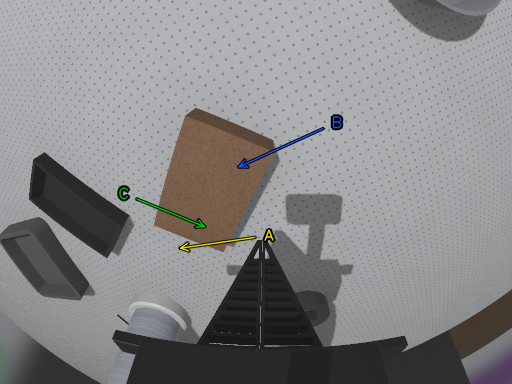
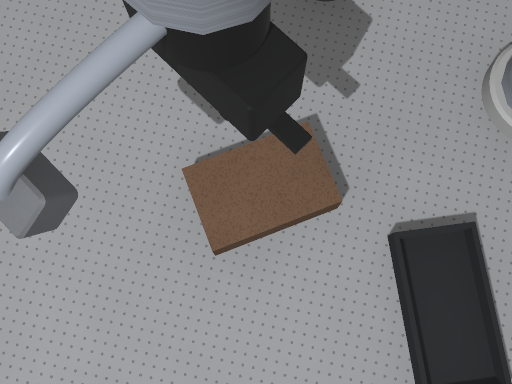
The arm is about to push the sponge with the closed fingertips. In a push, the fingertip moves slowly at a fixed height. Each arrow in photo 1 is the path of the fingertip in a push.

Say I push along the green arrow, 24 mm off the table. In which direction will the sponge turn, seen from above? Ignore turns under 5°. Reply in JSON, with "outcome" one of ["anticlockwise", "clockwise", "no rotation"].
{"outcome": "anticlockwise"}
